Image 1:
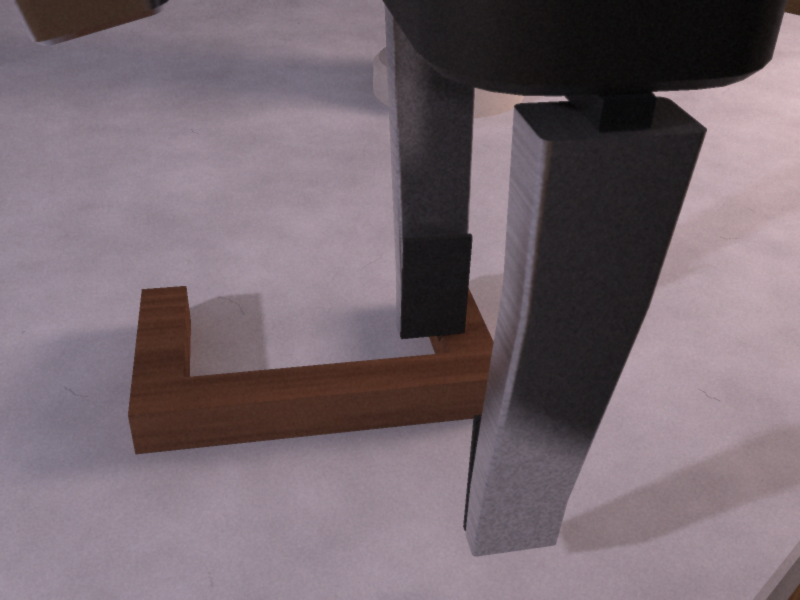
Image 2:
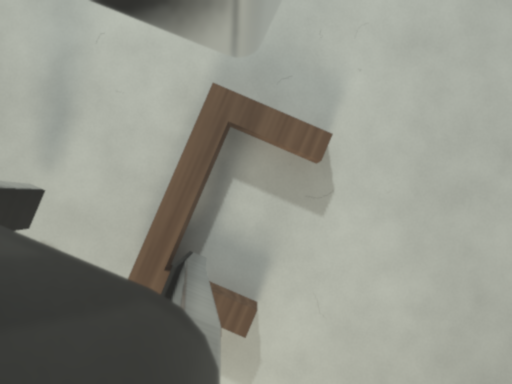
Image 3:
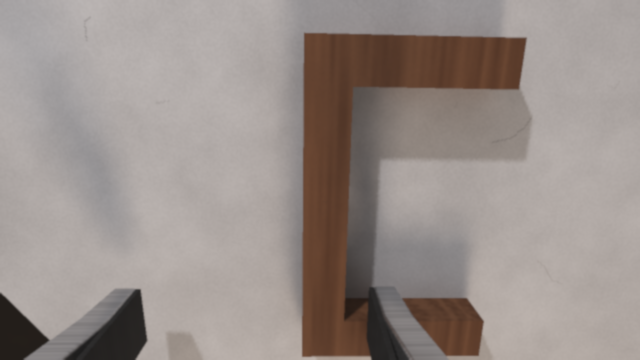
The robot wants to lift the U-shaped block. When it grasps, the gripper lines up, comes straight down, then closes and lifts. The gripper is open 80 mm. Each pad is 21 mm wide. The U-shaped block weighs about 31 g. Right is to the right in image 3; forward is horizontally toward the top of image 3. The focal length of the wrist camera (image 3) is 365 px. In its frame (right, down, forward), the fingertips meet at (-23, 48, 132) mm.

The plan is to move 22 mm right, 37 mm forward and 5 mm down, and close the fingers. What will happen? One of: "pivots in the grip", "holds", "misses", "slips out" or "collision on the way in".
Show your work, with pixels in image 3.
Open fingertips: (203, 211) and (431, 210)
Their height above the table: 10 mm
Way in: clear.
The fingers overlap it by 5 mm from their tips.
Width at the pads: 14 mm
Once gripped, the pads press on it head-on.
Weight: about 31 g
Center of mass: (369, 206), 16 mm horizontally from the middle of where it's gripped
The pads can hold that.
Answer: holds
